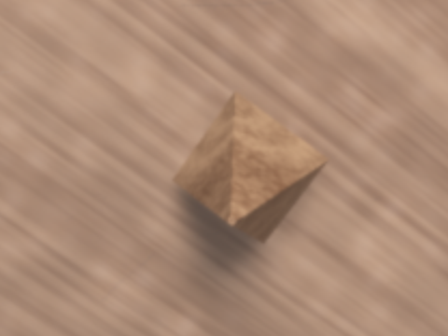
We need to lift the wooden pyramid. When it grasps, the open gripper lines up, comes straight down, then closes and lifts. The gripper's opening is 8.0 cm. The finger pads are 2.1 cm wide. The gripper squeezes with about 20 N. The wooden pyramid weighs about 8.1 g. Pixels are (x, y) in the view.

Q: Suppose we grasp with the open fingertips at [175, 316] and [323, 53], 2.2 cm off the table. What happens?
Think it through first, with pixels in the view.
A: Way in: clear.
The fingers overlap it by 1.9 cm from their tips.
Width at the pads: 1.6 cm
Once gripped, the pads press on it about 20° from head-on.
Weight: about 8.1 g
Center of mass: [245, 182], 0.0 cm horizontally from the middle of where it's gripped
The pads can hold that.
Answer: It's held firmly, and lifts cleanly.
